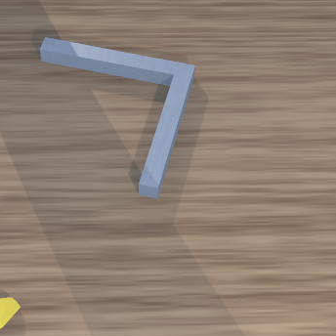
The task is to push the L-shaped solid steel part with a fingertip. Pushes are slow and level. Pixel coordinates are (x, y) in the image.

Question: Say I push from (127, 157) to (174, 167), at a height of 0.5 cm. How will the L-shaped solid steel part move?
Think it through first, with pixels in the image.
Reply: In the image, it goes mostly right.
The center of mass is at (139, 95).
The push's line passes below the center of mass.
Pushing right, below the center of mass, turns it counterclockwise.
Answer: It slides, and turns counterclockwise by about 15° (seen from above).
